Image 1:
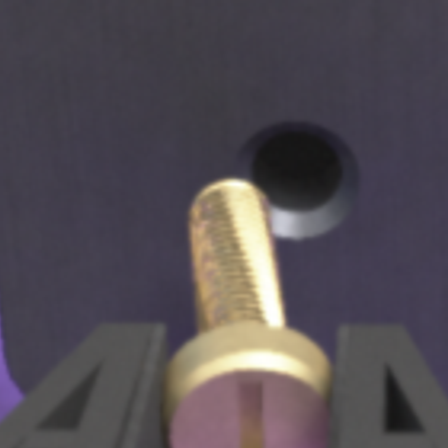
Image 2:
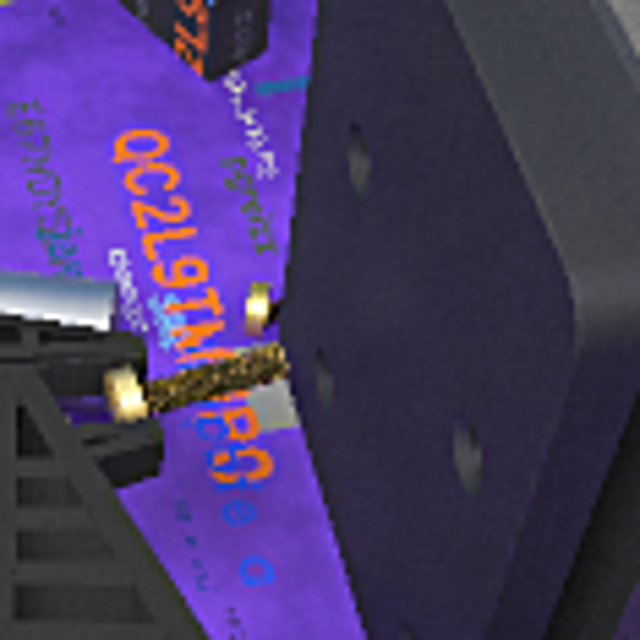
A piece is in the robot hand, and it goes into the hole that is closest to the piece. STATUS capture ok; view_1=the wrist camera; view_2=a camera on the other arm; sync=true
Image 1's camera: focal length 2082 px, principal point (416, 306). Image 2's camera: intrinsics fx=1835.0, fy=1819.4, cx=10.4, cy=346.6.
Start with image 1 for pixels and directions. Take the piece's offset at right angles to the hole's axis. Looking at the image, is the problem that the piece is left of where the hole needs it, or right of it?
It's left of it.
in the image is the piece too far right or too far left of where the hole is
too far left
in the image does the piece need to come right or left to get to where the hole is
right
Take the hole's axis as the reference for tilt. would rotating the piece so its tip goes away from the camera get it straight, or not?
yes
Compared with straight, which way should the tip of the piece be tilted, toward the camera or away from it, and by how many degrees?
Away from the camera, 5°
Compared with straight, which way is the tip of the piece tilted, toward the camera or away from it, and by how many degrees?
Toward the camera, 5°
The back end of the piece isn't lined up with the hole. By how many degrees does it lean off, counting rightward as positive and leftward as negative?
+6°
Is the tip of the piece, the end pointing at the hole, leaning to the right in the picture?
No
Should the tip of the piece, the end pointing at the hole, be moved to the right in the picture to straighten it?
Yes
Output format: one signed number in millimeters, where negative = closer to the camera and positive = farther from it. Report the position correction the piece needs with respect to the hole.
-0.8
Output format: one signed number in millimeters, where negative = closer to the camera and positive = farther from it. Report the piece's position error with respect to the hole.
0.8
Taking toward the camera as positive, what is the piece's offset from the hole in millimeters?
-0.8 mm
